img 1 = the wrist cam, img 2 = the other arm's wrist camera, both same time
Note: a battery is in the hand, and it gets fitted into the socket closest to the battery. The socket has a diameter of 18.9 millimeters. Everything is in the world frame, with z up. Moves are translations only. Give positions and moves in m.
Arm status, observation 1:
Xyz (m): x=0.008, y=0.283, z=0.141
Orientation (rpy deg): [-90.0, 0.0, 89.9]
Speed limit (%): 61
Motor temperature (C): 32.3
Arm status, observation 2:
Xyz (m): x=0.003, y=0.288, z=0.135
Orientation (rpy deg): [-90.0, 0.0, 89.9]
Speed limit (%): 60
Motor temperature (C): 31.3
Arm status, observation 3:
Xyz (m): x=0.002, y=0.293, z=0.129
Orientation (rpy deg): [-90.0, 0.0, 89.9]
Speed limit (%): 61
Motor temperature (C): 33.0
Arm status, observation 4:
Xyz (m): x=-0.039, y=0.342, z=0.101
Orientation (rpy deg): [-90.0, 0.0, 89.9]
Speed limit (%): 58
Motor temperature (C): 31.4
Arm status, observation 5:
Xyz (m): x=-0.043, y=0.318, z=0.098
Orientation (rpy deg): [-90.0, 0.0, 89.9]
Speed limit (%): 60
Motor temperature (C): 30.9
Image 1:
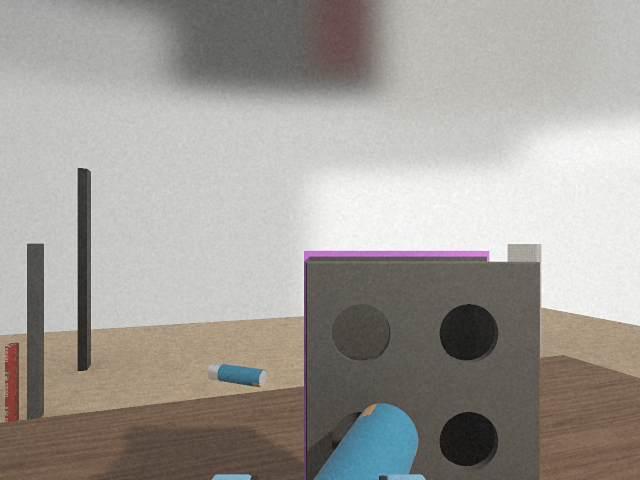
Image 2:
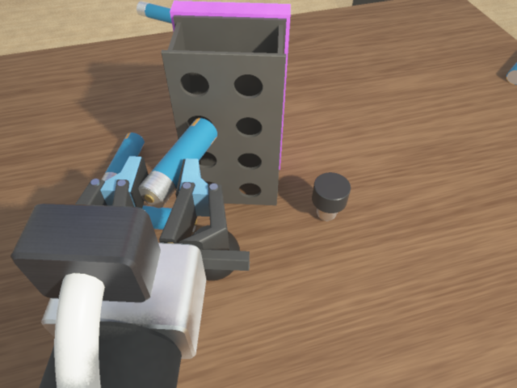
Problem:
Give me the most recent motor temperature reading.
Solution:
30.9 C
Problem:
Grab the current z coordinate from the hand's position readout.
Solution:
0.098
